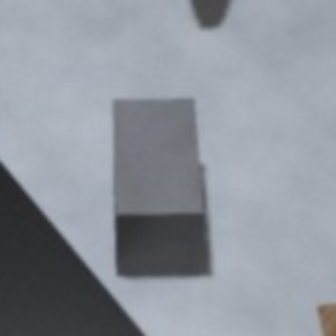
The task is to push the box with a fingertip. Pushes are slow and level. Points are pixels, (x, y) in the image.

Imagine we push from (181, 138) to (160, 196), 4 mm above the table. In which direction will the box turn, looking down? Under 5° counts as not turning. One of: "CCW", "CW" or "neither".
neither
